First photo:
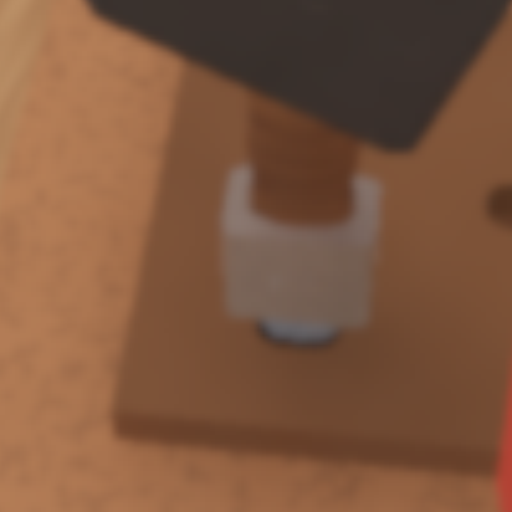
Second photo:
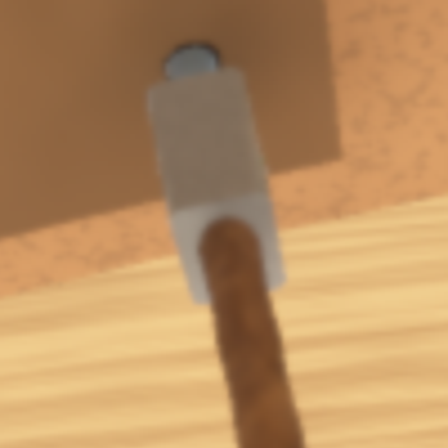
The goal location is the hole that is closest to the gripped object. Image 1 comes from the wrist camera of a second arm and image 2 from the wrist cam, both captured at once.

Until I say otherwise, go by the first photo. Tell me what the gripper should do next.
It's lined up and straight, so push it straight in.
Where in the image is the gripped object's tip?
(299, 323)
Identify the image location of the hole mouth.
(298, 325)
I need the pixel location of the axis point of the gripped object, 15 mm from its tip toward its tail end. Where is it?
(301, 217)
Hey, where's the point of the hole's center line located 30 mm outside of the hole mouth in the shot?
(301, 92)
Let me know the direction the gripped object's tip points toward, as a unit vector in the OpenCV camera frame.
[0.01, 0.62, 0.78]
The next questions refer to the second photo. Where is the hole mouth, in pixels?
(195, 74)
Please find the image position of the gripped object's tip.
(193, 75)
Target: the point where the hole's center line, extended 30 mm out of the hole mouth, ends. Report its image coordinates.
(269, 422)
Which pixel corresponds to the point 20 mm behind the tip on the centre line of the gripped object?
(239, 295)
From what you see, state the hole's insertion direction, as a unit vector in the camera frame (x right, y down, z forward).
[-0.25, -0.89, 0.39]
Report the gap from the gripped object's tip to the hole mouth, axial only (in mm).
0
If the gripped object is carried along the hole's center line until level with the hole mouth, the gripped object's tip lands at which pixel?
(193, 73)
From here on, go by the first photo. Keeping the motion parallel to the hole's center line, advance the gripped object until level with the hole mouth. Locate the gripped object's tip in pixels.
(299, 324)
